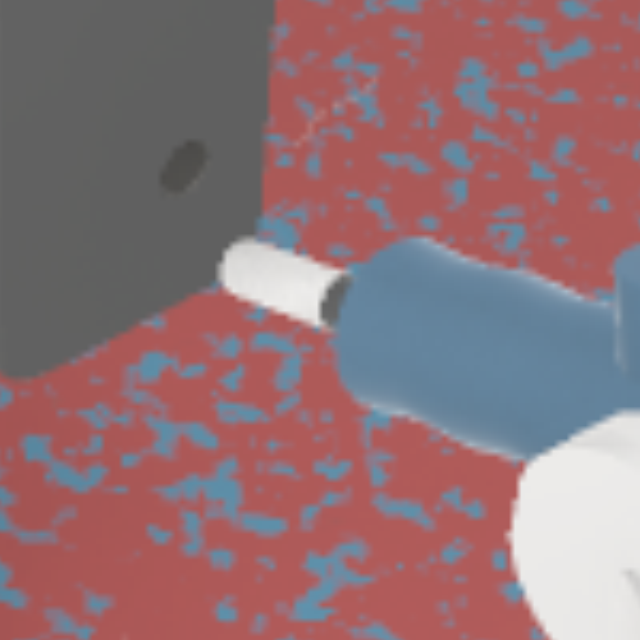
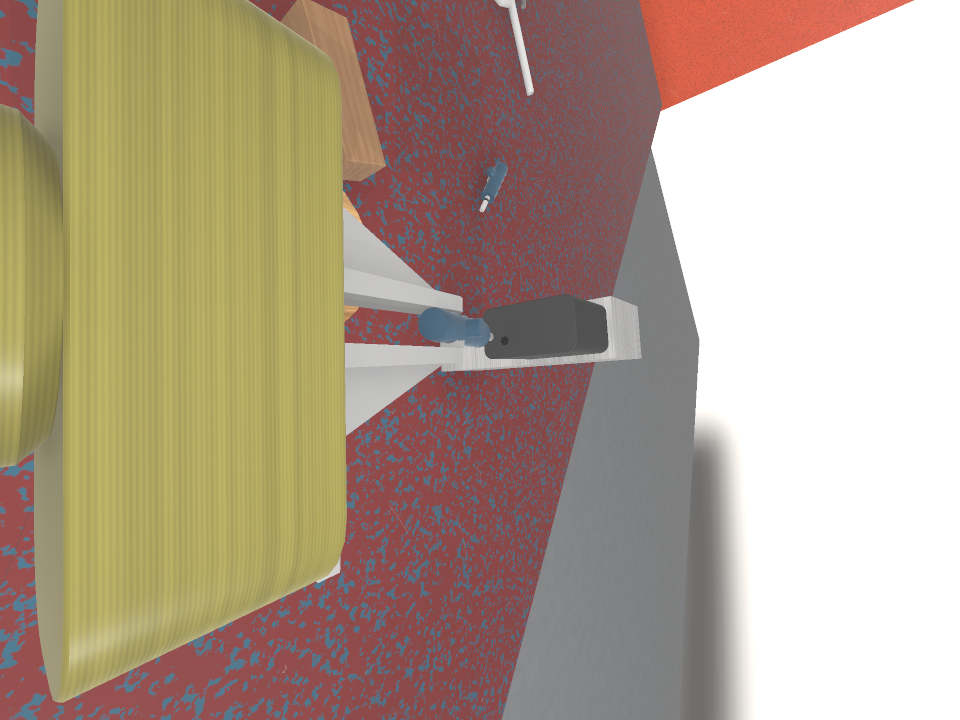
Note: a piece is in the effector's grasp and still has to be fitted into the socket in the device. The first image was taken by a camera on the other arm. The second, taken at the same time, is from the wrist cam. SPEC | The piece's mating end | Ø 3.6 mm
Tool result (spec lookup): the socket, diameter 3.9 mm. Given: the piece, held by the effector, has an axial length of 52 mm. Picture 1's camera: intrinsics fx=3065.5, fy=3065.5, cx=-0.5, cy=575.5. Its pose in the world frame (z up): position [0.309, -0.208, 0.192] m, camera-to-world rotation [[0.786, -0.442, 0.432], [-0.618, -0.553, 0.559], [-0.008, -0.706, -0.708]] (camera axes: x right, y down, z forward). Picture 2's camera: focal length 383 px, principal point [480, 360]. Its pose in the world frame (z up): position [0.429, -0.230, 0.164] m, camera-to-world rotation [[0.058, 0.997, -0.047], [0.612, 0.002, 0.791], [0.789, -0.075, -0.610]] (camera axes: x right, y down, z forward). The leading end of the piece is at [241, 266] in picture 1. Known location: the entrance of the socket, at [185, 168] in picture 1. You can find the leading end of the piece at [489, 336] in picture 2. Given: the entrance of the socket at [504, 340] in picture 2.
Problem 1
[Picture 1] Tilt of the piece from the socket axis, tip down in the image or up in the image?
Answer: Down

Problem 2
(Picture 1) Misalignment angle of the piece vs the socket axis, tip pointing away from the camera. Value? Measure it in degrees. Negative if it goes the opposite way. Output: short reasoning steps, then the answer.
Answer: If it were straight, the piece would be seen about 56° from end-on
It's seen about 44° from end-on
Its tail end leans 56 - 44 = 12° closer to the camera, so its tip points farther from the camera
Answer: +12

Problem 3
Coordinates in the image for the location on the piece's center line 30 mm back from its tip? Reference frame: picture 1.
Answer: [594, 394]

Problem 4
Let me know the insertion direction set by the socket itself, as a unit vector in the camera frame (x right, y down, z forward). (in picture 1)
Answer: [-0.62, -0.55, 0.56]

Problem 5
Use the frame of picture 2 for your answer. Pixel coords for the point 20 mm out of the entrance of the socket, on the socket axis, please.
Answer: [476, 338]

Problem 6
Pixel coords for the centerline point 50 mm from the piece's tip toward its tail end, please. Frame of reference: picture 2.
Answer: [436, 324]

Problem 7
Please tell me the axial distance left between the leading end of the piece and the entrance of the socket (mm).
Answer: 7.5 mm

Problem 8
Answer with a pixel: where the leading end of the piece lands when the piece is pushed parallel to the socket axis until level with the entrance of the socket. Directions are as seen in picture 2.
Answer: [499, 337]

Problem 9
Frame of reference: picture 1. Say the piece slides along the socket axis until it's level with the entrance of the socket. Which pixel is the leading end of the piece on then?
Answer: [164, 209]

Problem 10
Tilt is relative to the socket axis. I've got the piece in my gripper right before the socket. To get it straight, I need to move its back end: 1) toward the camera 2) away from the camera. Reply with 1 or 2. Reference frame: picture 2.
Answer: 2

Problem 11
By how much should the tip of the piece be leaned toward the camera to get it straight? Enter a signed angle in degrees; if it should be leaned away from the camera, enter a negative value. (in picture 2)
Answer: 17°
